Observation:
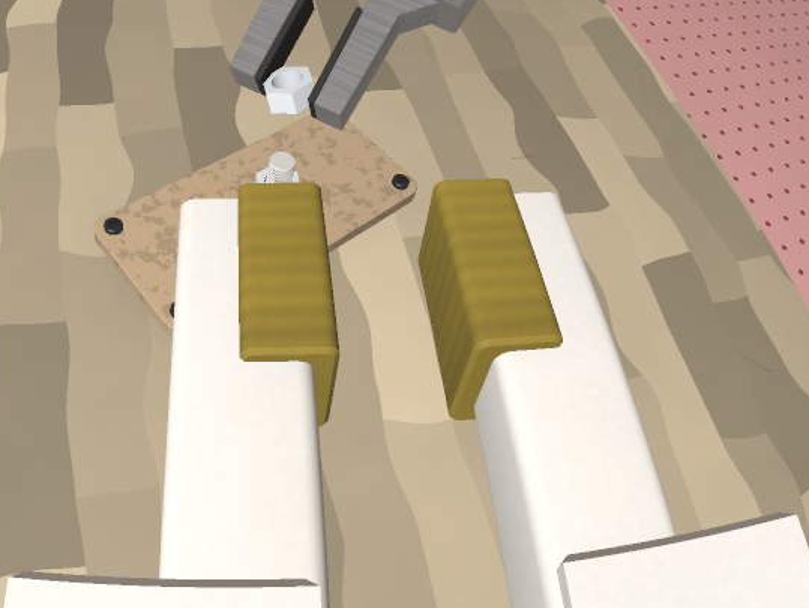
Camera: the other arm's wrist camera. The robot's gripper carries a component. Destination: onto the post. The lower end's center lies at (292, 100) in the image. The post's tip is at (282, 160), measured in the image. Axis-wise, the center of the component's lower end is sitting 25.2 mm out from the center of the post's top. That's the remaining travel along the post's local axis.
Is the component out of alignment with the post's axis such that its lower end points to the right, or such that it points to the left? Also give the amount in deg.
right, 20.4 degrees
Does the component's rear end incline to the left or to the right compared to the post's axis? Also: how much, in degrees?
left, 20.4 degrees
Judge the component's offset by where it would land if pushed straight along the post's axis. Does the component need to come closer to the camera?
No.
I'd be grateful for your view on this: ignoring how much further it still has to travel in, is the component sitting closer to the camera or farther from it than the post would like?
closer
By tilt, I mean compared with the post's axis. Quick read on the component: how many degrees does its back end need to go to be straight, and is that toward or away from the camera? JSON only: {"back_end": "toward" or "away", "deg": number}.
{"back_end": "toward", "deg": 7.1}
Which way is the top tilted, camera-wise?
Away from the camera.
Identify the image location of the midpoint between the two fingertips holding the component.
(285, 98)
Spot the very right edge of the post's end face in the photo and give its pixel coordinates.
(295, 163)
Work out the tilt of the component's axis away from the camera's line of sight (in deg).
57.6 degrees
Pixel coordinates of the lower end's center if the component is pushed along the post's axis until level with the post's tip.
(280, 163)
